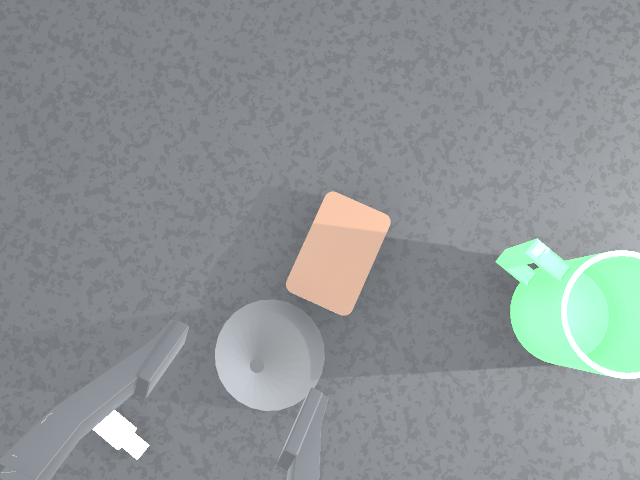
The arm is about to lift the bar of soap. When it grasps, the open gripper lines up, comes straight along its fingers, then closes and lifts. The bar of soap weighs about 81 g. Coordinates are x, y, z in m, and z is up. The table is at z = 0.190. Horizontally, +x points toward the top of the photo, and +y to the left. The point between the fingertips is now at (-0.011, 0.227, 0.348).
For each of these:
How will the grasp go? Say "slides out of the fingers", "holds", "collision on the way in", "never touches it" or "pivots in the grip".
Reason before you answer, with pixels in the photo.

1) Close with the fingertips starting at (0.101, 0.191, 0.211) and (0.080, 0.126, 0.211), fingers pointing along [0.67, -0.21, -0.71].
Open fingertips: (317, 197) and (406, 225)
Their height above the table: 0.021 m
Way in: clear.
The fingers overlap it by 0.010 m from their tips.
Width at the pads: 0.053 m
Once gripped, the pads press on it about 5° from head-on.
Weight: about 81 g
Center of mass: (338, 254)
The pads can hold that.
Answer: holds
